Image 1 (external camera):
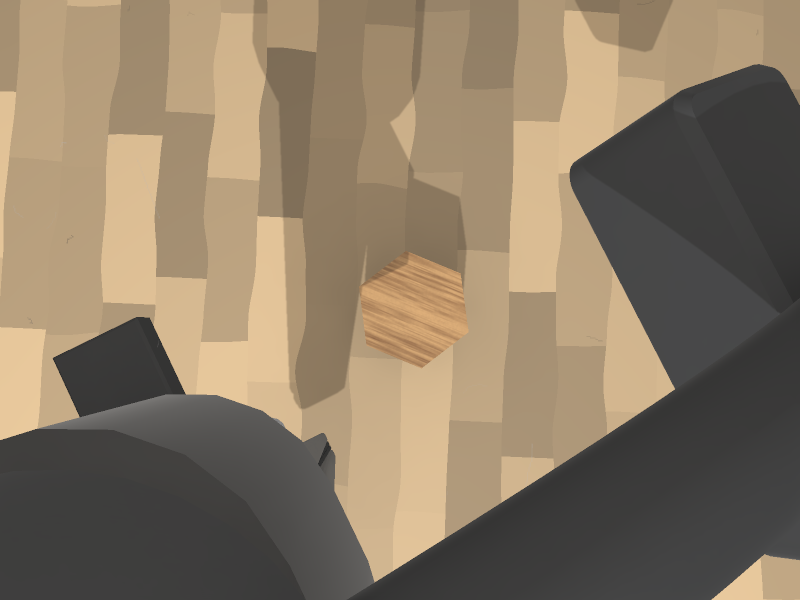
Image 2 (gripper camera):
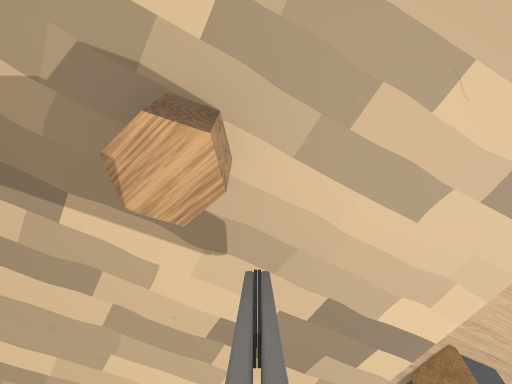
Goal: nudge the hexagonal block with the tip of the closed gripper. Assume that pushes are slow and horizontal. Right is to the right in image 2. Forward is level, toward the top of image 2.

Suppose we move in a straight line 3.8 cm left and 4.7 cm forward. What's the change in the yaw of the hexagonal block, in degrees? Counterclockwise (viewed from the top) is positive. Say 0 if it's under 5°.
-52

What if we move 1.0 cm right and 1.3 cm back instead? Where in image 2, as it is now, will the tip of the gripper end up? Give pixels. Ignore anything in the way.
(281, 310)

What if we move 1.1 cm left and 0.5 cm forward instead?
(229, 276)

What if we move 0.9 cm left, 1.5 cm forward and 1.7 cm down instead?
(235, 228)

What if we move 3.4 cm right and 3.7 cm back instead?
(332, 347)

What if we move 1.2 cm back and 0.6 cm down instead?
(257, 295)
